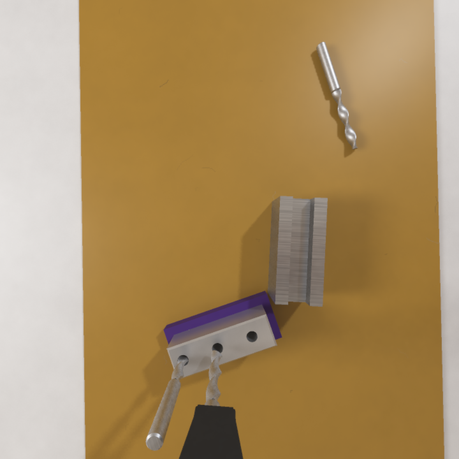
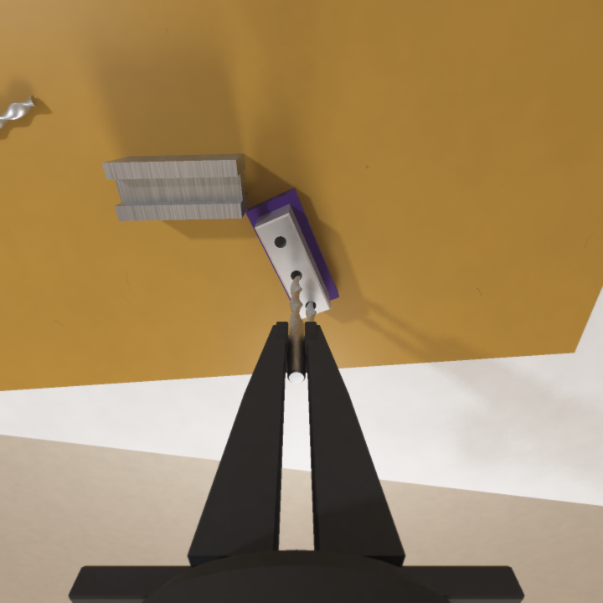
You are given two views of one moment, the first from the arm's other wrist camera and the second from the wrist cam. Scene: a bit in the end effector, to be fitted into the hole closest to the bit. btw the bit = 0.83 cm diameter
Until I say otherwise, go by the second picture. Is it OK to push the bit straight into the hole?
Yes. It's lined up and straight, so guide it straight in.
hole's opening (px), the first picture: (217, 348)
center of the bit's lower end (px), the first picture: (217, 353)
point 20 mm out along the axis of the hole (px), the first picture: (216, 362)
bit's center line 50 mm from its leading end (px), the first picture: (212, 400)
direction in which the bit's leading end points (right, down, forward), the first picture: [0.01, 0.01, 1.00]
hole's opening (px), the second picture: (296, 275)
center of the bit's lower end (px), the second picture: (296, 280)
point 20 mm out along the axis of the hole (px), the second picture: (296, 288)
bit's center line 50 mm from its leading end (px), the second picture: (296, 318)
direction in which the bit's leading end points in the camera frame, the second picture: [0.00, -0.50, 0.87]
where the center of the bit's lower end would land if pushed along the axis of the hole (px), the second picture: (296, 275)
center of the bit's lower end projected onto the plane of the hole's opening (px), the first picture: (217, 348)
